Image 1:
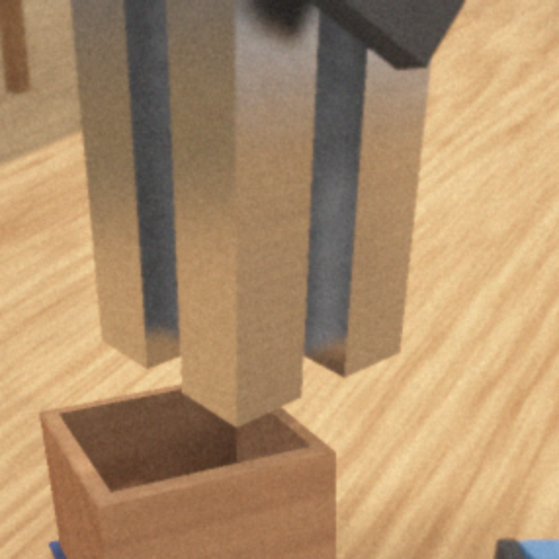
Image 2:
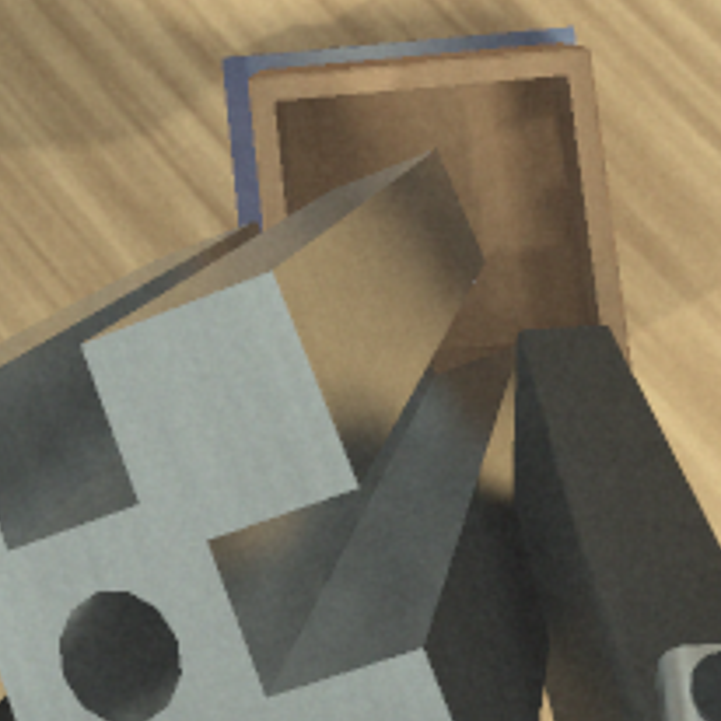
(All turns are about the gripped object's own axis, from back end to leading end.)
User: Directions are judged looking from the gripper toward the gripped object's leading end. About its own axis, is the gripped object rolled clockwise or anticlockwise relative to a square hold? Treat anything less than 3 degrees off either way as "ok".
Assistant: anticlockwise

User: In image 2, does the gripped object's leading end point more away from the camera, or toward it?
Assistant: away

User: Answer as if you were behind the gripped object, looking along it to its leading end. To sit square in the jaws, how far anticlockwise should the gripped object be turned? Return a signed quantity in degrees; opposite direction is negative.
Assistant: -18.2

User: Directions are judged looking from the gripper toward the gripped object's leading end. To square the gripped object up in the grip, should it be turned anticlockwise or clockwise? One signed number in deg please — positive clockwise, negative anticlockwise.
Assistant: 18.2

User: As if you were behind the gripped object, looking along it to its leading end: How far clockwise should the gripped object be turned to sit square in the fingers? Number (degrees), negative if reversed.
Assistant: 18.2
